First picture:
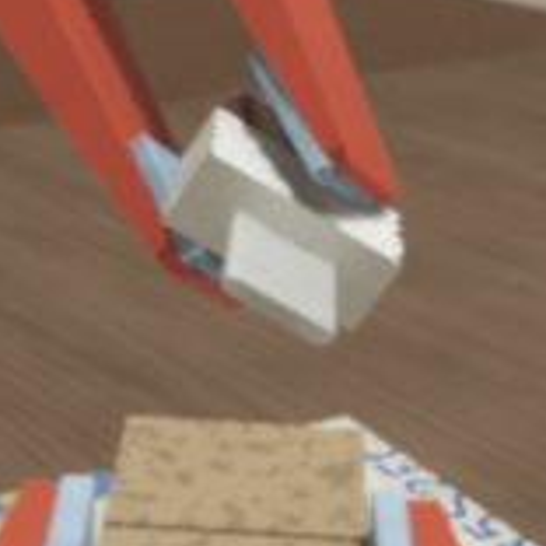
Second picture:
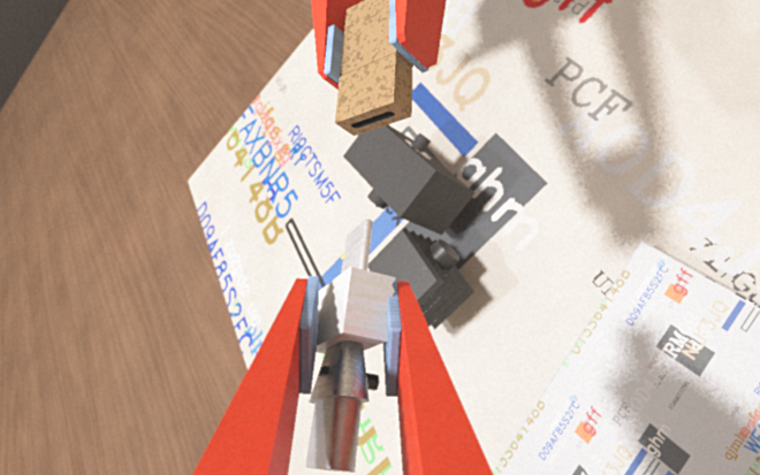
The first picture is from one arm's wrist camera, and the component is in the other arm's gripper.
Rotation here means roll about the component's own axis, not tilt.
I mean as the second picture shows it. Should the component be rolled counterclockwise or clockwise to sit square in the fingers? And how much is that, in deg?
Counterclockwise, 21 degrees
